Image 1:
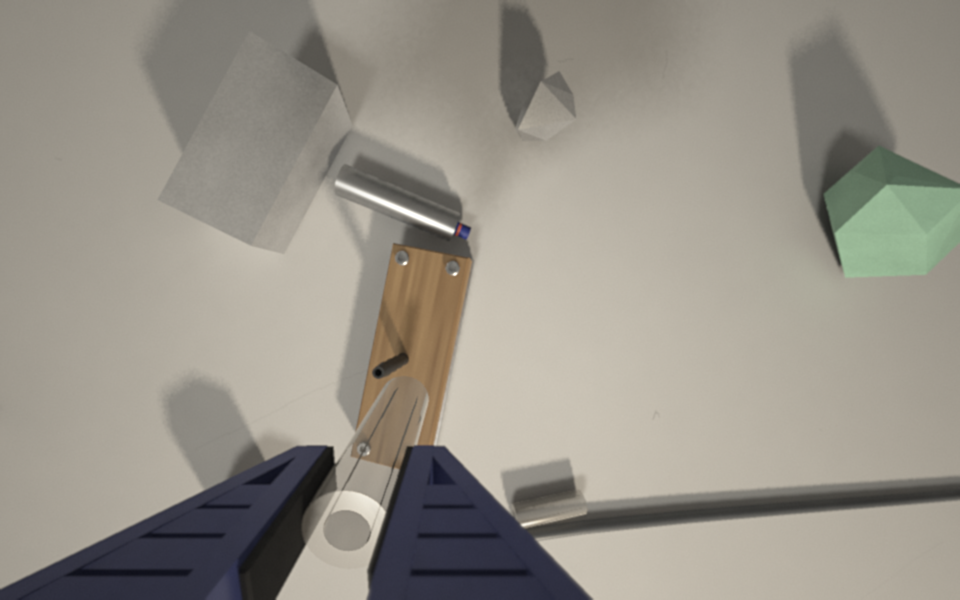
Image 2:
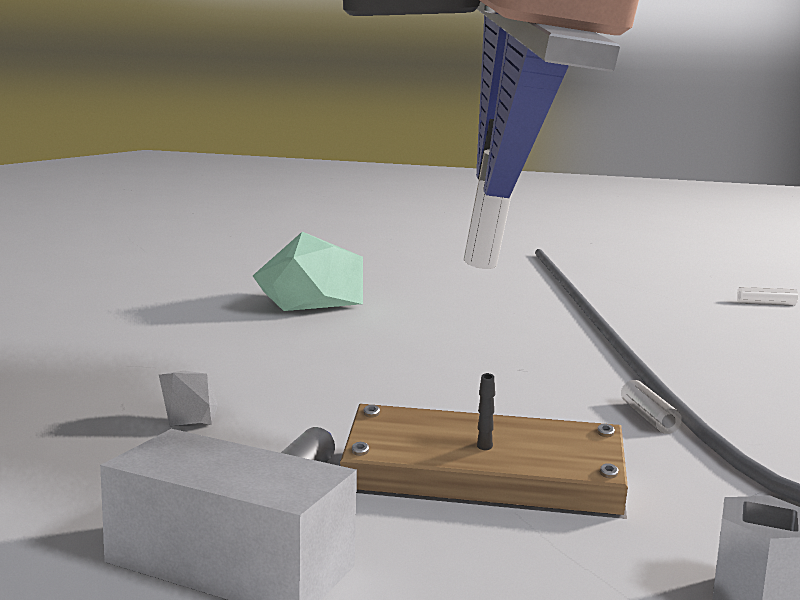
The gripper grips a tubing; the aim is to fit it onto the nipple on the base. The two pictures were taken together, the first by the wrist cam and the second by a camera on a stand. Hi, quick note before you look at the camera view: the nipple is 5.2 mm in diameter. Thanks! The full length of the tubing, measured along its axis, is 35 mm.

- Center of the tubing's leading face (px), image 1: (404, 398)
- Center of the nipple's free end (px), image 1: (378, 372)
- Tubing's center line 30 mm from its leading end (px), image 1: (360, 500)
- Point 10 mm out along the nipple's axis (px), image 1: (365, 379)
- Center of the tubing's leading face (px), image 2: (480, 262)
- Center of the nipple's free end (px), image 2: (487, 376)
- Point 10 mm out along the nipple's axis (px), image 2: (489, 349)
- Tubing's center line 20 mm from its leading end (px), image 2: (492, 201)
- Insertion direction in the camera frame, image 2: [0.01, 0.88, 0.47]
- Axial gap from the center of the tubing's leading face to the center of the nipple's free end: 30.5 mm
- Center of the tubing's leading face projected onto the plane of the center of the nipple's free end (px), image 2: (476, 346)
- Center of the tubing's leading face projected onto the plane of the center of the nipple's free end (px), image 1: (433, 370)

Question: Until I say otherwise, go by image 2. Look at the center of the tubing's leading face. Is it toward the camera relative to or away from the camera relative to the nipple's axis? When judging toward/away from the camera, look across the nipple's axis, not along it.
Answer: Away

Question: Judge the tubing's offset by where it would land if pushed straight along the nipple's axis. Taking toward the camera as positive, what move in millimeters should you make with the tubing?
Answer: 17.5 mm

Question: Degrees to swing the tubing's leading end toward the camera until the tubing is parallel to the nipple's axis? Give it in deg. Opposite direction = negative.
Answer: -7

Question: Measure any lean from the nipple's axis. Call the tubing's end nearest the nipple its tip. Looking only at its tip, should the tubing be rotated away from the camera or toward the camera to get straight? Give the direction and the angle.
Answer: Away from the camera, 7°

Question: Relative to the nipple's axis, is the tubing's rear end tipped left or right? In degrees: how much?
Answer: Right, 9 deg

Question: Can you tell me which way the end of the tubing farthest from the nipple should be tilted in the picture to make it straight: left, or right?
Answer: Left

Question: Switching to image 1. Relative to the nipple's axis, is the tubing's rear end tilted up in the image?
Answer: No

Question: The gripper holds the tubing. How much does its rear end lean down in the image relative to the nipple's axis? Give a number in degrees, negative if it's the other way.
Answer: +10
